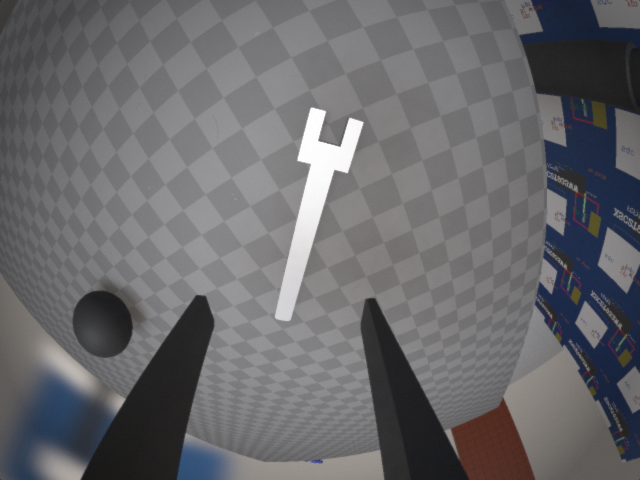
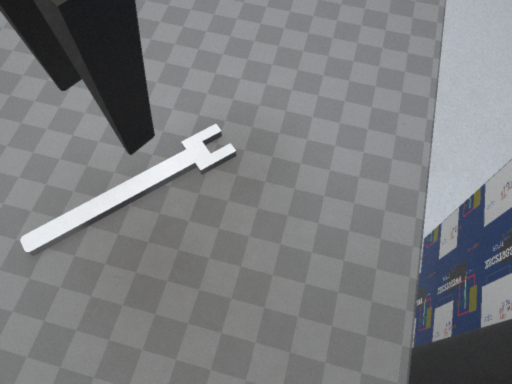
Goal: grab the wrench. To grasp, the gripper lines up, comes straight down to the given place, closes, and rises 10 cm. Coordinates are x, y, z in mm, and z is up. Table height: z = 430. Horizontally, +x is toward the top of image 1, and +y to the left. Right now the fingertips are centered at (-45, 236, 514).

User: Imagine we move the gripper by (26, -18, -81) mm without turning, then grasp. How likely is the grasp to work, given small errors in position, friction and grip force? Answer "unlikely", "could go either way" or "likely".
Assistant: likely

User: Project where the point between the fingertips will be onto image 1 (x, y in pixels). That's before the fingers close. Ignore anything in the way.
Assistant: (322, 182)

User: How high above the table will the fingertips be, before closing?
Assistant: 3 mm

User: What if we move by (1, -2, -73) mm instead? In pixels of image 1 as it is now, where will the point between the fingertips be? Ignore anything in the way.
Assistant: (297, 224)

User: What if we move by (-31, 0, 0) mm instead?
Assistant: (290, 355)
